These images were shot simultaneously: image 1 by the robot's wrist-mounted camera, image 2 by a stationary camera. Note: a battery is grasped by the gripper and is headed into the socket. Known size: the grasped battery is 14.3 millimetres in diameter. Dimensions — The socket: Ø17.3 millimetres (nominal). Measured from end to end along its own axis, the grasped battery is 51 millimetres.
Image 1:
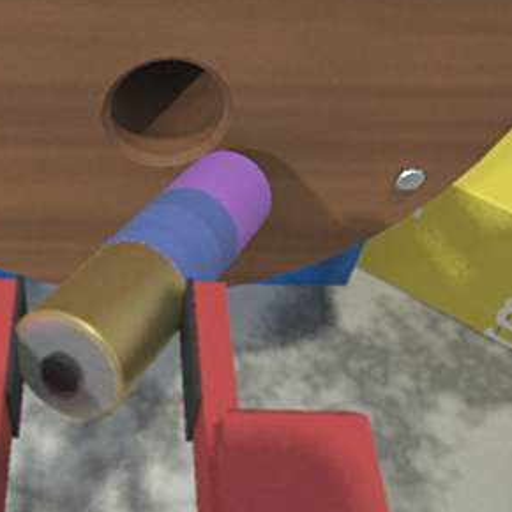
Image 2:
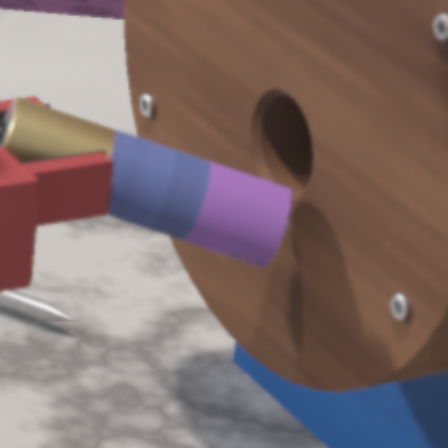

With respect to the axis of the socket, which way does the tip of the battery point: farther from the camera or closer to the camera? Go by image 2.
closer
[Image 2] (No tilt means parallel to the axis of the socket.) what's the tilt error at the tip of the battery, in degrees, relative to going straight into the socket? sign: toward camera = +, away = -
+18°
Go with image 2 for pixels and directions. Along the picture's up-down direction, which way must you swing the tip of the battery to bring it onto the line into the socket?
Upward
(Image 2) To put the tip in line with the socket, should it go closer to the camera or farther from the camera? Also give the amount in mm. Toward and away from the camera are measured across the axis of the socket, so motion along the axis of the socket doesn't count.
3.5 mm farther
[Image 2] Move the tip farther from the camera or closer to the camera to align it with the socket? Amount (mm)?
3.5 mm farther
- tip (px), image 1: (227, 194)
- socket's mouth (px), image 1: (167, 115)
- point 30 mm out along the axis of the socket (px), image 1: (176, 265)
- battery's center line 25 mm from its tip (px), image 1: (160, 266)
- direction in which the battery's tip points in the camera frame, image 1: [0.49, -0.52, 0.70]
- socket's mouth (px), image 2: (281, 145)
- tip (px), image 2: (277, 228)
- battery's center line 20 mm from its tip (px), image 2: (167, 191)
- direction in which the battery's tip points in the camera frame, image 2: [0.95, 0.32, 0.07]
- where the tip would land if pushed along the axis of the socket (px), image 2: (305, 223)
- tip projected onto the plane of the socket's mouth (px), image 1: (224, 170)
